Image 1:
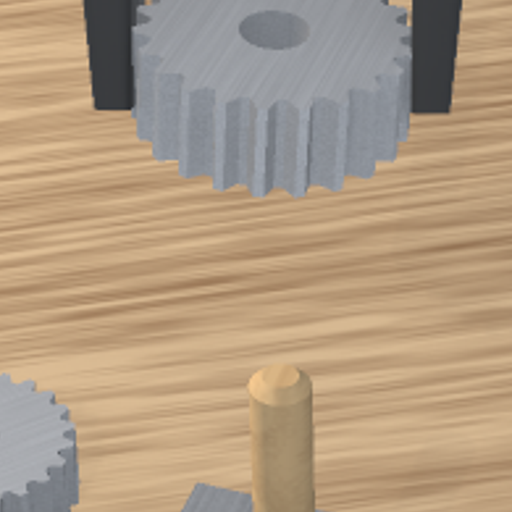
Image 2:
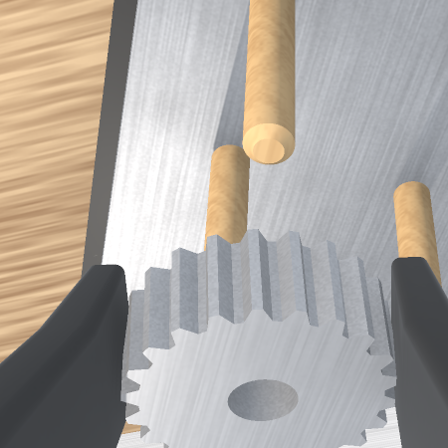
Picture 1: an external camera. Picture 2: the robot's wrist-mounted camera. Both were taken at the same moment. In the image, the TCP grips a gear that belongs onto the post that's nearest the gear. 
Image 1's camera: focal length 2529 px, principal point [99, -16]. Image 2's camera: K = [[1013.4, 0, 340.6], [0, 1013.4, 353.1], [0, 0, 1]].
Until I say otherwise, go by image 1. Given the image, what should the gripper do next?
Tilt the gear's tail end 3.7 deg to the left, pivoting on its leading end. Move the gear 3.0 mm toward the viewer. Then guide it straight on.

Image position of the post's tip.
[280, 375]

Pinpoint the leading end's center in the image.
[270, 115]

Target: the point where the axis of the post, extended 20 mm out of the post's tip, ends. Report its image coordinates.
[276, 255]

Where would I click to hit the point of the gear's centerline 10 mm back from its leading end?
[273, 50]

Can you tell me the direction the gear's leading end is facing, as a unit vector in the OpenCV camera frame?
[-0.01, 0.85, 0.52]

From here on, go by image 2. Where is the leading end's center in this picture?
[258, 323]

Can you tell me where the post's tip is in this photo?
[268, 151]

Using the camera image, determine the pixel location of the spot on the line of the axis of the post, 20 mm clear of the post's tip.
[266, 236]

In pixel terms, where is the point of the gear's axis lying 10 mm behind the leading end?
[262, 381]

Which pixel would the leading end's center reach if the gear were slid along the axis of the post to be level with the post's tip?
[264, 136]

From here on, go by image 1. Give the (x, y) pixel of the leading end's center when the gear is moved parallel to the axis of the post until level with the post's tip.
[277, 361]

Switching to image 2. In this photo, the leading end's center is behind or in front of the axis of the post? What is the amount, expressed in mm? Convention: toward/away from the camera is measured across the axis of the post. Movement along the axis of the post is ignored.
2.9 mm in front

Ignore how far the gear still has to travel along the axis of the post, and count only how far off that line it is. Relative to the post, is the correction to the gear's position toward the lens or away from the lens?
Away from the lens
